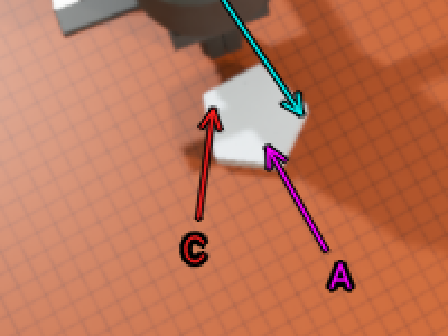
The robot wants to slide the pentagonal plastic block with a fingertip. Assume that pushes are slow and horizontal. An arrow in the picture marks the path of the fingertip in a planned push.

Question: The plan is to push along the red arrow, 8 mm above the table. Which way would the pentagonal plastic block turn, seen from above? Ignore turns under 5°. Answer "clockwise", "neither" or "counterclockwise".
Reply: clockwise

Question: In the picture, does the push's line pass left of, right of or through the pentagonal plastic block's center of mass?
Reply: Left of it

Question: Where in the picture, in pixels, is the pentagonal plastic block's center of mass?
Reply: [253, 120]

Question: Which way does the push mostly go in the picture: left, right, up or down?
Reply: up

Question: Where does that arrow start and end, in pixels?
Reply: From [198, 218] to [213, 110]
